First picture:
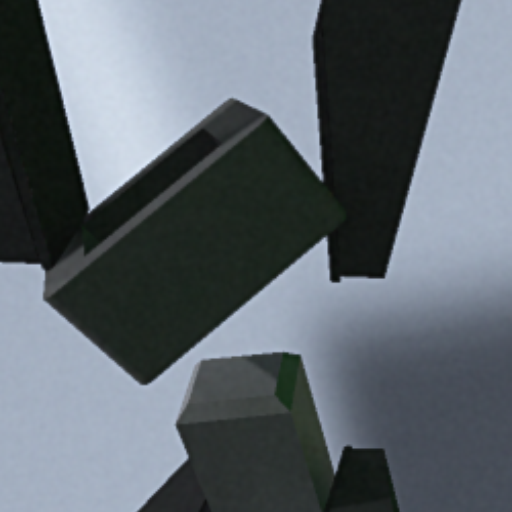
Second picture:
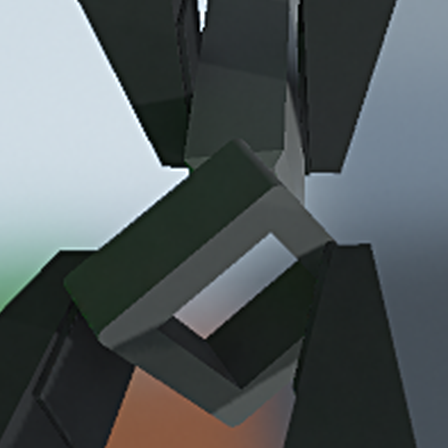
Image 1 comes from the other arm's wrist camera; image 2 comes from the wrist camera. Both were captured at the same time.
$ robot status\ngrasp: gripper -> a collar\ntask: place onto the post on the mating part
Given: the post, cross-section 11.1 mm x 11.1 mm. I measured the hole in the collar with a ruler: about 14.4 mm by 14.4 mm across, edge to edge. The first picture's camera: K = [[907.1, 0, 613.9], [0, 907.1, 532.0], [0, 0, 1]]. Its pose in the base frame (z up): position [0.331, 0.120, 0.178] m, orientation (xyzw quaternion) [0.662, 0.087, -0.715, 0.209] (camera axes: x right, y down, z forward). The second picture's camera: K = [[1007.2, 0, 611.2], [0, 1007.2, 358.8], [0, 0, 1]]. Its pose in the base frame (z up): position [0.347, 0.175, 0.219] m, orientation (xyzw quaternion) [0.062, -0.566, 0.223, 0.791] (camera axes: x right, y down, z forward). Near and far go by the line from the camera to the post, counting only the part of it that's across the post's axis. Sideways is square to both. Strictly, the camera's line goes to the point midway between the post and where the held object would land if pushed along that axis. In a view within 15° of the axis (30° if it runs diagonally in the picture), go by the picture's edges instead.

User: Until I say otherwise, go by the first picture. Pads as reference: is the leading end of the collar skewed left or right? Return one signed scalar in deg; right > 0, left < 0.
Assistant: 37
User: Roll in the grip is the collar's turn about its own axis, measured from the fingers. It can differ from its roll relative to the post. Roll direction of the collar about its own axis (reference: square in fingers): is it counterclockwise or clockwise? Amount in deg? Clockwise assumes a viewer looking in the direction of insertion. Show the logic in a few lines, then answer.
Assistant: Across its leading end, its midline runs from [135, 352] to [322, 196]
Square in the fingers, that would run from [138, 336] to [326, 207]
So it's rolled about 20° counterclockwise
Answer: Counterclockwise, 20 degrees
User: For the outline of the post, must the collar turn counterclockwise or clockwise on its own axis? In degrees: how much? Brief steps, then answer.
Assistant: Across its leading end, its midline runs from [135, 352] to [322, 196]
Matched to the post, that would run from [139, 334] to [325, 208]
So it's rolled about 22° counterclockwise
Answer: Clockwise, 22 degrees
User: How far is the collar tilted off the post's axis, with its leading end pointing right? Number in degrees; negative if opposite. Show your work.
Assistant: Leading end at [230, 273]
10 mm back along its center line: [144, 183]
If it were straight, that would be at [195, 165]
The difference has a component of 54.8 px left
At about 12.31 px/mm, that's 54.8 / 12.31 = 4.5 mm
Its tail end leans asin(4.5 / 10) = 27° that way, so its leading end points right
Answer: 27
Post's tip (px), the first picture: [237, 376]
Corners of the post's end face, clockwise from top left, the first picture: [201, 359], [283, 351], [274, 394], [187, 403]
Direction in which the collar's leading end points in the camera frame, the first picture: [0.48, 0.61, 0.63]
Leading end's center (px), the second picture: [216, 265]
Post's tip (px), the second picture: [245, 199]
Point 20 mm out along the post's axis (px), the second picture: [236, 320]
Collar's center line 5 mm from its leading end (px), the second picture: [236, 290]
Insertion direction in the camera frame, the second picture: [-0.19, -0.73, 0.65]
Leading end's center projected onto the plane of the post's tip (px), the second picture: [222, 200]
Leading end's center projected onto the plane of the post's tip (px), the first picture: [263, 375]
